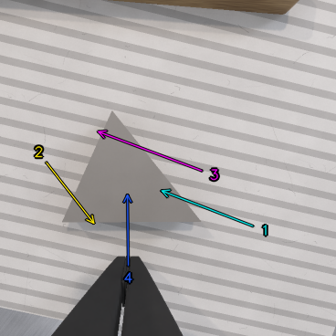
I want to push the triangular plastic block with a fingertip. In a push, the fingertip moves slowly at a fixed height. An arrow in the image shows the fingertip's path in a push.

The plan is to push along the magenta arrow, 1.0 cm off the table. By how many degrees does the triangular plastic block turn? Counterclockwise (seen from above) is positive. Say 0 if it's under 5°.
24
